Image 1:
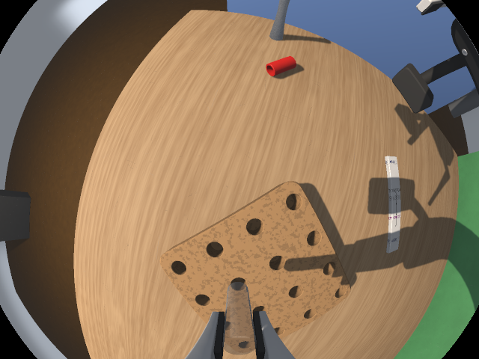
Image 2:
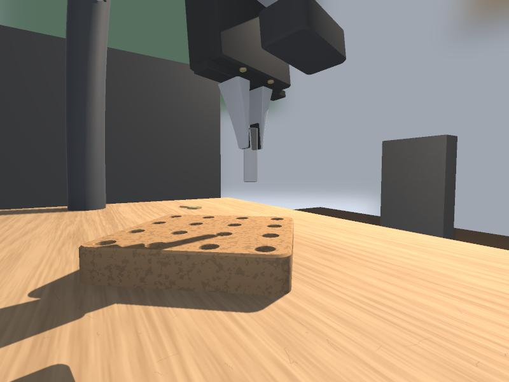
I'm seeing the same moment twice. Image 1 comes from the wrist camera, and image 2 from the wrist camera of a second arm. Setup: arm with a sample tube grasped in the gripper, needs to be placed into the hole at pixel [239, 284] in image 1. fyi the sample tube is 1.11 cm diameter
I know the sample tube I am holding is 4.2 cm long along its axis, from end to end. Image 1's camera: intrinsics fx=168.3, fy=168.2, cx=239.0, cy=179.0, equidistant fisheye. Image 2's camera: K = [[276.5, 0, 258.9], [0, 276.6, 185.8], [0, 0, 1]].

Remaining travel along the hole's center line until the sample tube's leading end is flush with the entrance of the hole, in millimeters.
37 mm
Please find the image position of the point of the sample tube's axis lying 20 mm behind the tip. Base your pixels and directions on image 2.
(250, 156)
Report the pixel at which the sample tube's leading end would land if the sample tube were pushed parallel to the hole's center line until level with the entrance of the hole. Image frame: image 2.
(250, 227)
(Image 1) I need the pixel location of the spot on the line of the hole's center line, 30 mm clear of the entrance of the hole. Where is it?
(239, 306)
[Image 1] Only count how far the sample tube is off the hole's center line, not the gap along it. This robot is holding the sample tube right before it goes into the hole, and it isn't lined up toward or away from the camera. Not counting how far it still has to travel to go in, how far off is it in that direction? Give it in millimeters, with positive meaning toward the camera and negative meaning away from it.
+18 mm
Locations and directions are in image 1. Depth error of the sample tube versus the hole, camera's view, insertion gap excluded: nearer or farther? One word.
nearer
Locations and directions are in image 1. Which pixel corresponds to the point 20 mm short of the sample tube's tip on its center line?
(238, 310)
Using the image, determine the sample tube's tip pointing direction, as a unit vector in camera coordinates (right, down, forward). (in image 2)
[-0.01, 1.00, 0.08]
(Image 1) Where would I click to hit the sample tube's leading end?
(237, 289)
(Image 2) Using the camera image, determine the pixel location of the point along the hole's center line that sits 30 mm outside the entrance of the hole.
(233, 189)
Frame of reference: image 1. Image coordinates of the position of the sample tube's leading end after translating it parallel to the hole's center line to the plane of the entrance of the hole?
(237, 264)
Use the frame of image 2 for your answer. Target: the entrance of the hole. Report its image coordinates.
(233, 224)
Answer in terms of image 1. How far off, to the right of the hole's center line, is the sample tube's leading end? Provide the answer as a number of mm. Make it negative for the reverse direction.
-1
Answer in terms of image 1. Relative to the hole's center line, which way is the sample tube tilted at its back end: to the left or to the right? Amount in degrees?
1 deg right
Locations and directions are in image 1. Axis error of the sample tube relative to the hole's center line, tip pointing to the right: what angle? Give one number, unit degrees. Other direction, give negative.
-1
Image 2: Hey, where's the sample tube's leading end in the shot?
(250, 181)
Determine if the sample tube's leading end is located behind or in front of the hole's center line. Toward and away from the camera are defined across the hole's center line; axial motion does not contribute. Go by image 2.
In front
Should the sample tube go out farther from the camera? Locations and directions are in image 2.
Yes
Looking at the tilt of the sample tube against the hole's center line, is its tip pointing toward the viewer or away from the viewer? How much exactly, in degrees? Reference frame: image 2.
1 deg away
